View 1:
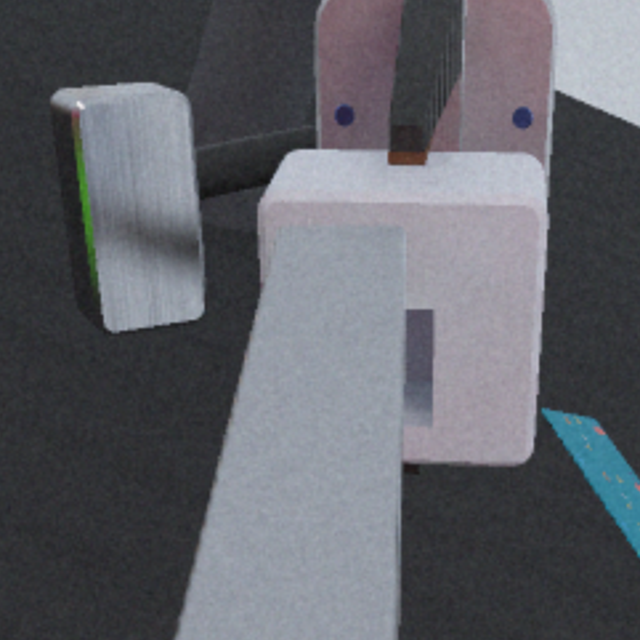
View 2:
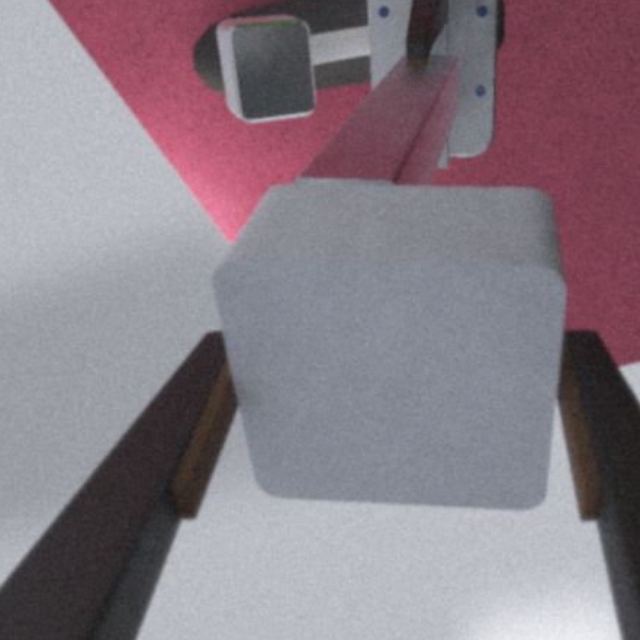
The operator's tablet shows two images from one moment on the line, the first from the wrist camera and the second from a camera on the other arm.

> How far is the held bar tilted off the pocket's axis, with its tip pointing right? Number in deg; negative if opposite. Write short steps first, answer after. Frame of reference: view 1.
Tip at (342, 287)
50 mm back along its center line: (322, 443)
If it were straight, that would be at (298, 426)
The difference has a component of 27.6 px right
At about 7.99 px/mm, that's 27.6 / 7.99 = 3.5 mm
Its rear end leans asin(3.5 / 50) = 4° that way, so its tip points left
Answer: -4
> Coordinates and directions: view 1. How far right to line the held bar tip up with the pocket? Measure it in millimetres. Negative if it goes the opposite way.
+8.0
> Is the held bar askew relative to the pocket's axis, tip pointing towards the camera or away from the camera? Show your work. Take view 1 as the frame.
Tip at (342, 287)
50 mm back along its center line: (322, 443)
If it were straight, that would be at (298, 426)
The difference has a component of 11.5 px away from the camera
At about 7.12 px/mm, that's 11.5 / 7.12 = 1.6 mm
Its rear end leans asin(1.6 / 50) = 2° that way, so its tip points towards the camera
Answer: Towards
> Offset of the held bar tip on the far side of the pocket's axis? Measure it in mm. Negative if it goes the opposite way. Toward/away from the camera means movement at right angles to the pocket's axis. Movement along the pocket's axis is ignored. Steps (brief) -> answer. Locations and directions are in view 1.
View 1: tip at (342, 287), pocket at (370, 368)
View 2: tip at (347, 227), pocket at (441, 278)
Let g be the gap along the axis, d the offset away from view 1's camera, and s the offset to the right in view 1
s ≈ -8.0 mm
In view 1 it looks -11.3 mm out along the axis: 0.41 g + 0.91 d + 0.04 s = -11.3
In view 2 it looks -19.7 mm across the axis (right is positive): 0.93 d + 0.37 s = -19.7
Solving: g = 13.2 mm, d = -18.0 mm
Answer: -18.0
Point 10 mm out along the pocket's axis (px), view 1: (365, 392)
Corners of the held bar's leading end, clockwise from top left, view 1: (275, 224), (405, 225), (405, 345), (282, 345)
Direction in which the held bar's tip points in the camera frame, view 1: [0.02, -0.58, 0.82]
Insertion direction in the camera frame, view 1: [0.08, -0.53, 0.84]
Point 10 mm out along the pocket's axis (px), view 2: (444, 251)
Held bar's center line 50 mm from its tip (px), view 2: (392, 149)
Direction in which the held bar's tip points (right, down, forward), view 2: [-0.13, 0.48, -0.87]
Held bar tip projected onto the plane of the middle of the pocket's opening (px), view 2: (333, 261)
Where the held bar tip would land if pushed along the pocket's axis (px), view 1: (351, 258)
